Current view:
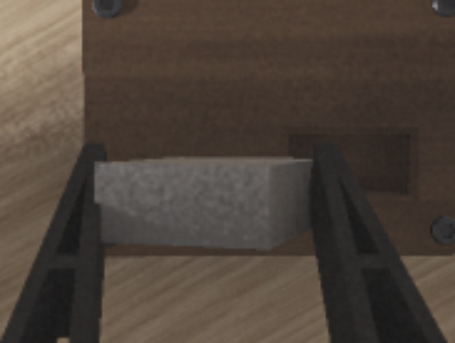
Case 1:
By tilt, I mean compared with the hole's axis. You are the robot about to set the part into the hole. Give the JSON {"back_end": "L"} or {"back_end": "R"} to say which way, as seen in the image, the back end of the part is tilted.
{"back_end": "L"}

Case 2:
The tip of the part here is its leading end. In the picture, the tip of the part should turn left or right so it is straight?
left

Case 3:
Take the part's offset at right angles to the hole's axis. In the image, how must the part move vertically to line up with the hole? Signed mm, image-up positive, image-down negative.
+2.0 mm

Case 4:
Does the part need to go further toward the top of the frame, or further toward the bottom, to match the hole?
Further toward the top

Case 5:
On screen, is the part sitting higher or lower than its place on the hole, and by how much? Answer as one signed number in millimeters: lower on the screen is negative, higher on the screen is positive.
-2.0 mm

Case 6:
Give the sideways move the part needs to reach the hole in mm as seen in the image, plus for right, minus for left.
+26.6 mm
